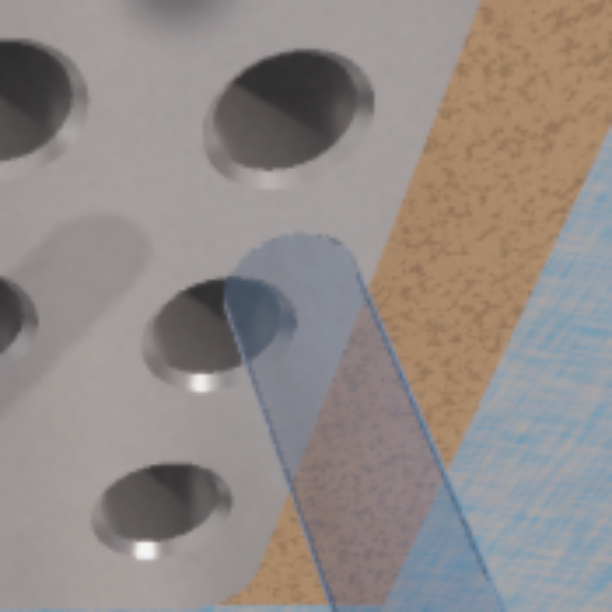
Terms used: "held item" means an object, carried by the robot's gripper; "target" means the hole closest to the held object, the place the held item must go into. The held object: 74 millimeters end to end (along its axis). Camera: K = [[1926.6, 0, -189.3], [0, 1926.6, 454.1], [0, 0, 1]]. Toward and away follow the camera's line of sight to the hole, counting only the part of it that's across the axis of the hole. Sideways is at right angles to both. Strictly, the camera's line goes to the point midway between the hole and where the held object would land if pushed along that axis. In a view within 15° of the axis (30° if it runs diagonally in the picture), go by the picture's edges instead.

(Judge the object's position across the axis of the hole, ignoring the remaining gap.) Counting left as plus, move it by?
-6 mm
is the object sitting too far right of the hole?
no
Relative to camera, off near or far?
Near
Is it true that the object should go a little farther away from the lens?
Yes
